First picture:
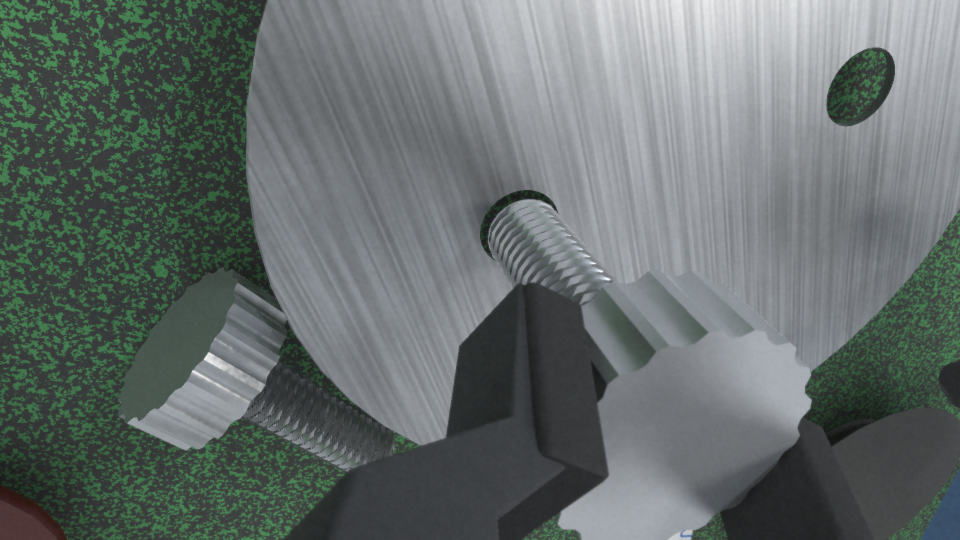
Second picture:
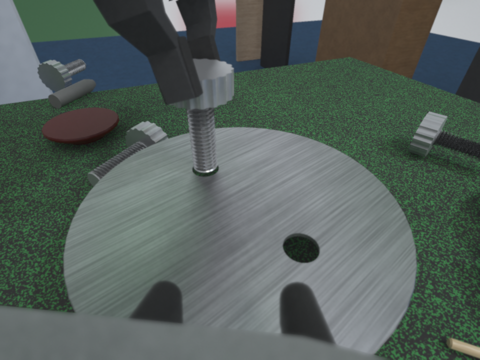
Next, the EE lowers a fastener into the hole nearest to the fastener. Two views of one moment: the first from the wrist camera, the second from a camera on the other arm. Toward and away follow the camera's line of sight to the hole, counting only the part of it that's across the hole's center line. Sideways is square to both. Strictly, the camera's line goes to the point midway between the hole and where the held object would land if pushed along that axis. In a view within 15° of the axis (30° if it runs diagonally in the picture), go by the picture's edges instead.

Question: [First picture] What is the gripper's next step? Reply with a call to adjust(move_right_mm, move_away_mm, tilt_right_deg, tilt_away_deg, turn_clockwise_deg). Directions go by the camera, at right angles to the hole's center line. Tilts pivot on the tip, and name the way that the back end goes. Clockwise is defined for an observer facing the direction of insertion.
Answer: adjust(0.0, 0.1, 0, 0, 0)
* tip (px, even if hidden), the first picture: x=522, y=232
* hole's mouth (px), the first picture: x=520, y=228
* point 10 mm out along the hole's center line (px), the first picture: x=537, y=251
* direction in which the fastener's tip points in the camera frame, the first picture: [-0.29, -0.51, 0.81]
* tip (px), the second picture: x=205, y=166
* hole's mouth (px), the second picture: x=205, y=168
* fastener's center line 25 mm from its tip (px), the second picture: x=202, y=132
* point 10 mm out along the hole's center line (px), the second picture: x=204, y=155
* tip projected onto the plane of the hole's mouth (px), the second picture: x=205, y=168
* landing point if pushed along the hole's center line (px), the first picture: x=519, y=228
